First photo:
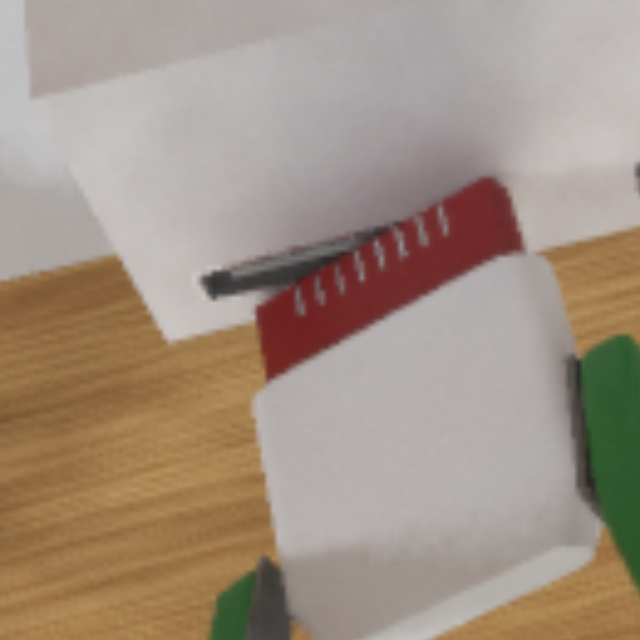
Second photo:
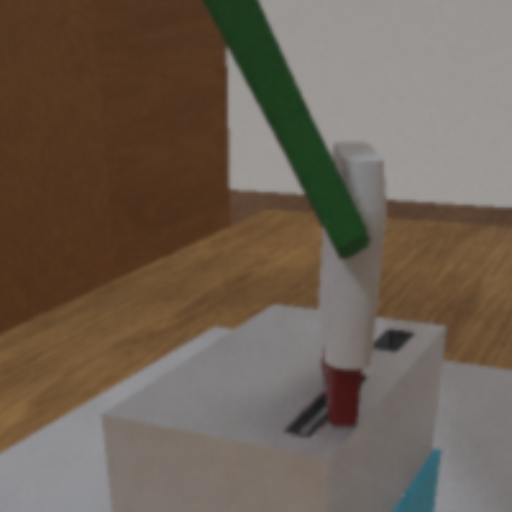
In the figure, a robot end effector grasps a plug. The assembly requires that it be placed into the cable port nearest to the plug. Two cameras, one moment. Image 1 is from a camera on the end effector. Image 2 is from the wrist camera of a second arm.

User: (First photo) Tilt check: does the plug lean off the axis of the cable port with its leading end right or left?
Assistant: Left

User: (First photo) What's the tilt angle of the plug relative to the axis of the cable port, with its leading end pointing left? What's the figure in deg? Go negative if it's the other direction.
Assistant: +2

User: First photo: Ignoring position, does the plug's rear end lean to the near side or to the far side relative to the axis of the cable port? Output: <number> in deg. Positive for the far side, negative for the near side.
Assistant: +1

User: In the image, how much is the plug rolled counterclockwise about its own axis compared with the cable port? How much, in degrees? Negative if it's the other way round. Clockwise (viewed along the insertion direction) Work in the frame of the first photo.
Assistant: +24

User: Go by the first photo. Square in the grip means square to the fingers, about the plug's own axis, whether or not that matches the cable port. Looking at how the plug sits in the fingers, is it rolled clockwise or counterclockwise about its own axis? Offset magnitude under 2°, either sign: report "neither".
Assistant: neither

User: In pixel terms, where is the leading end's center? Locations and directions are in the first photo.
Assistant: [378, 250]

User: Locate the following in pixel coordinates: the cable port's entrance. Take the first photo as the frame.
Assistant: [346, 252]

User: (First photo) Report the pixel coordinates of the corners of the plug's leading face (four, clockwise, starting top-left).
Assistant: [249, 308], [488, 172], [512, 191], [277, 323]

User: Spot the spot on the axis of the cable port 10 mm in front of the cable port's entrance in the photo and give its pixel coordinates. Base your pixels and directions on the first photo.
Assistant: [361, 335]

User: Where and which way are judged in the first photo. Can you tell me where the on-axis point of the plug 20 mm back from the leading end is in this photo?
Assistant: [418, 422]

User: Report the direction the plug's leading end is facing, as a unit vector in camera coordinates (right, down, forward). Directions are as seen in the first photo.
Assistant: [-0.21, -0.81, 0.56]

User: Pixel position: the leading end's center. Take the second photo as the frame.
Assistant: [337, 393]

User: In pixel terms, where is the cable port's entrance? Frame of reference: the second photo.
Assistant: [329, 402]

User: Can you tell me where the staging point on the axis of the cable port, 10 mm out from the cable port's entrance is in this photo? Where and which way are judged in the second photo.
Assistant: [331, 346]

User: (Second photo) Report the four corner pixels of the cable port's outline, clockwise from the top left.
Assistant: [282, 432], [345, 372], [369, 376], [309, 437]

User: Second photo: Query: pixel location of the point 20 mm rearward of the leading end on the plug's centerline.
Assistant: [346, 278]

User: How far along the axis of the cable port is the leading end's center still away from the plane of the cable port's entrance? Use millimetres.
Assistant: 0.5 mm

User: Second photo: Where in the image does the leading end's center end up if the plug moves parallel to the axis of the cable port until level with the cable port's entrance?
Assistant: [337, 396]

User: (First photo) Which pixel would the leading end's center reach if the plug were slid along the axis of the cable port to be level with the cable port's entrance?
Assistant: [377, 247]
